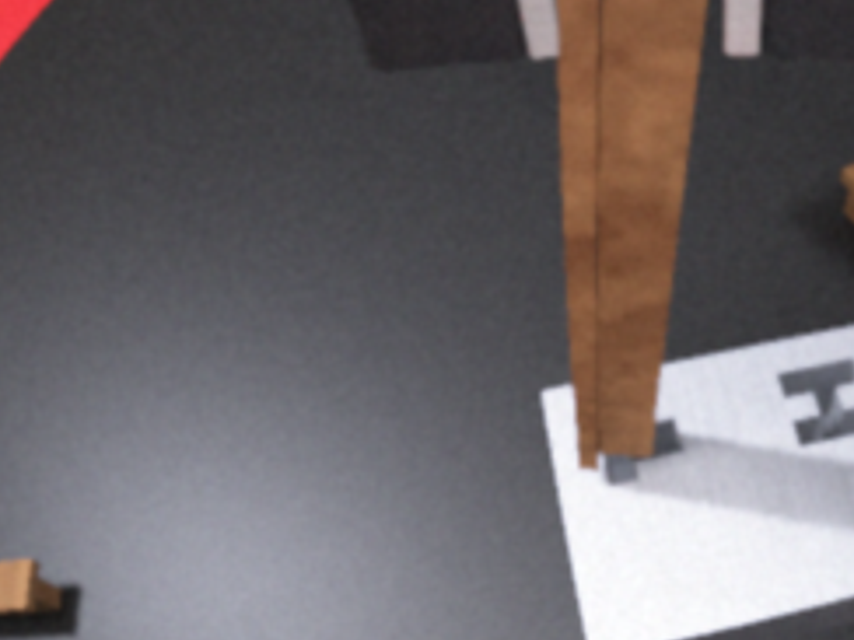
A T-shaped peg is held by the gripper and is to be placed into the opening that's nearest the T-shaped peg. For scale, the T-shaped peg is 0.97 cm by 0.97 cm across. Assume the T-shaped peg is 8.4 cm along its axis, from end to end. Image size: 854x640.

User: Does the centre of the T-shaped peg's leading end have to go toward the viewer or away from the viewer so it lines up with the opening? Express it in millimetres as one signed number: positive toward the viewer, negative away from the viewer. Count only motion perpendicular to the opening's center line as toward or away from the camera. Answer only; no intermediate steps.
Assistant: -0.6
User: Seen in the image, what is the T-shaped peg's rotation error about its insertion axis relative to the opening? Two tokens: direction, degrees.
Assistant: clockwise 15
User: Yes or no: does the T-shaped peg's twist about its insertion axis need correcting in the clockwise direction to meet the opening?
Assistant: No
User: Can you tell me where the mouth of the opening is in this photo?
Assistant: [641, 441]
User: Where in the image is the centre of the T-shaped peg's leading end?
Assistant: [616, 440]
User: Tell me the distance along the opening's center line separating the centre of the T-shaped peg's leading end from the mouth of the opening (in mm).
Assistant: 3.1 mm
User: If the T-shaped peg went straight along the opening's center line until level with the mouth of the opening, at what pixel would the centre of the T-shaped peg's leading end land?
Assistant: [619, 450]
